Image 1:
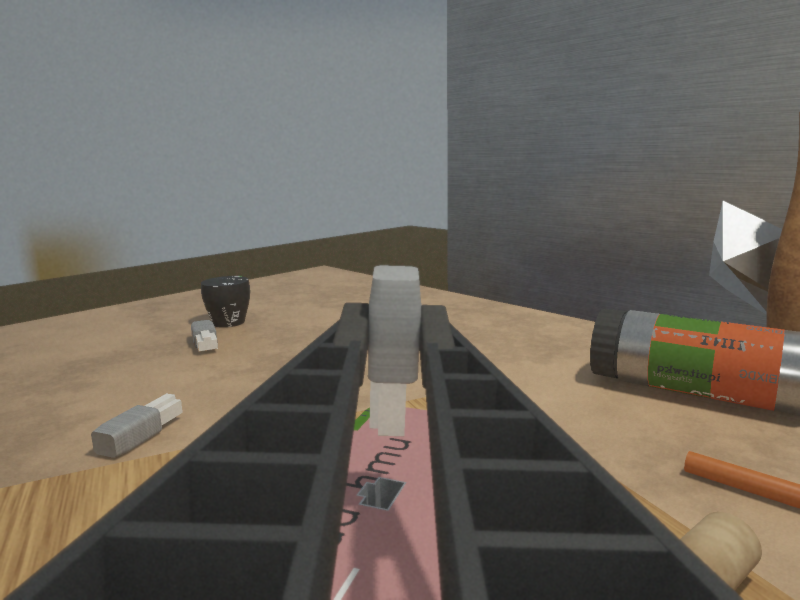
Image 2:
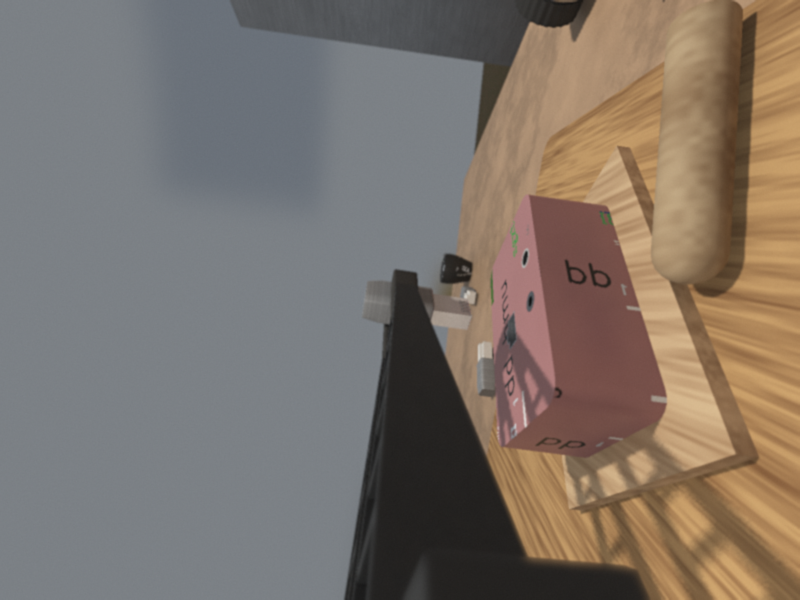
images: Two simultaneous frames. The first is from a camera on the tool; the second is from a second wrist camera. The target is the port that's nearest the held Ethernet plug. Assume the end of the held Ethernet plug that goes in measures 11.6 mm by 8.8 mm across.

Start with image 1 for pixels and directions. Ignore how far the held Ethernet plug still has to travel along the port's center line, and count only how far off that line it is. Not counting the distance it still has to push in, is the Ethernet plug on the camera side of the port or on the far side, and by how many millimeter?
On the far side, 3 mm.

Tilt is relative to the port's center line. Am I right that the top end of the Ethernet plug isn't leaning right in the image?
No

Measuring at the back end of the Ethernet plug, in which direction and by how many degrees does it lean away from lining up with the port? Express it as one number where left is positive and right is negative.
-3°

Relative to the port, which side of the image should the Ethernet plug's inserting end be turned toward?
Right

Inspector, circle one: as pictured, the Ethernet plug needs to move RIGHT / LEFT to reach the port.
Left

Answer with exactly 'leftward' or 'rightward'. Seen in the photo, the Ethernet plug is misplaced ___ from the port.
rightward

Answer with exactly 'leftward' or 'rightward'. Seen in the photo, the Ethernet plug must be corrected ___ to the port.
leftward

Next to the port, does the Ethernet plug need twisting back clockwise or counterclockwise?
clockwise

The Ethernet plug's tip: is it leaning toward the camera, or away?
away

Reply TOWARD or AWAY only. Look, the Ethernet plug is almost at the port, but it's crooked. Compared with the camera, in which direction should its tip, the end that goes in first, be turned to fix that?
TOWARD

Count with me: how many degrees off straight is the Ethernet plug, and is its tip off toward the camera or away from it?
4 degrees, away from the camera.
